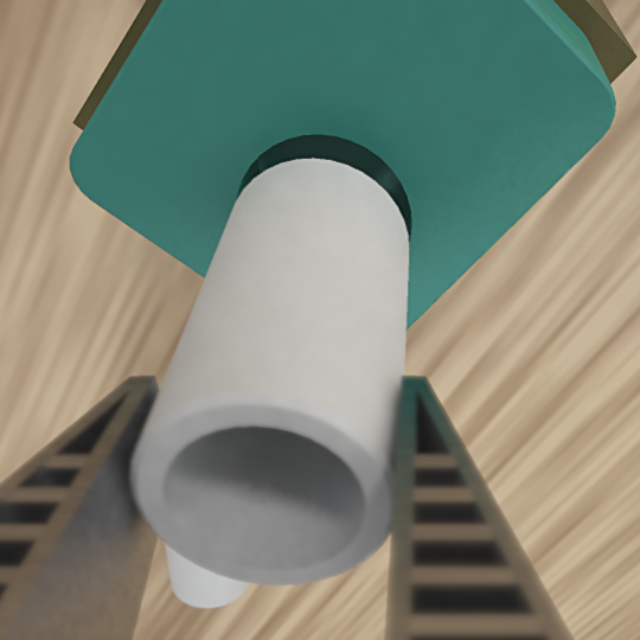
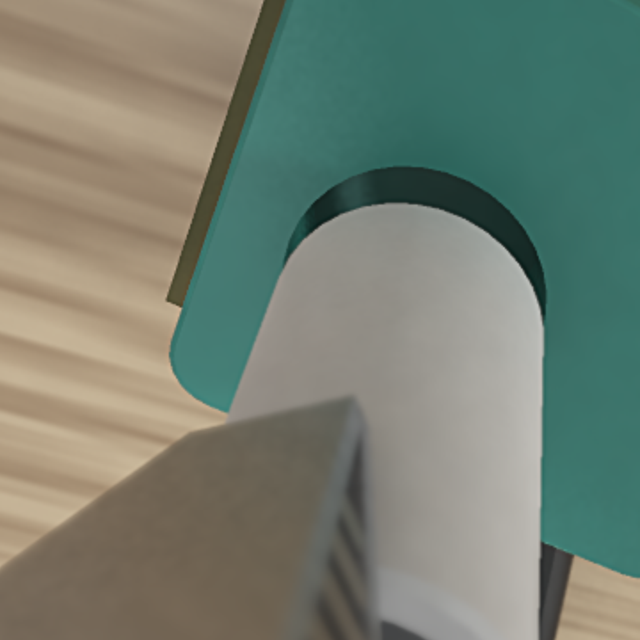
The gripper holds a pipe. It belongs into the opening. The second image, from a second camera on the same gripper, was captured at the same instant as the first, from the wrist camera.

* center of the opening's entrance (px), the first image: [324, 222]
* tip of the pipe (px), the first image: [319, 246]
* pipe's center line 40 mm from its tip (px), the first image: [279, 439]
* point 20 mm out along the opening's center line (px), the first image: [309, 295]
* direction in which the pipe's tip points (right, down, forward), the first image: [0.00, -0.66, 0.75]
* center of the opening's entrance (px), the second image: [415, 297]
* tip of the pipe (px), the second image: [408, 335]
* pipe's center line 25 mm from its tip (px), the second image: [378, 496]
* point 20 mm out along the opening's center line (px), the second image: [394, 409]
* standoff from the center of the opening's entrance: 7.4 mm
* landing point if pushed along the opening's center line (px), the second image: [415, 297]
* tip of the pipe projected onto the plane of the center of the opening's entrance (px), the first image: [324, 222]
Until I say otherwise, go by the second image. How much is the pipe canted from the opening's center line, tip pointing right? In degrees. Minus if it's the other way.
0.0
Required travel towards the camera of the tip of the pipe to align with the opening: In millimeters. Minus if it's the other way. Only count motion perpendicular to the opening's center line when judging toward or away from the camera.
0.0
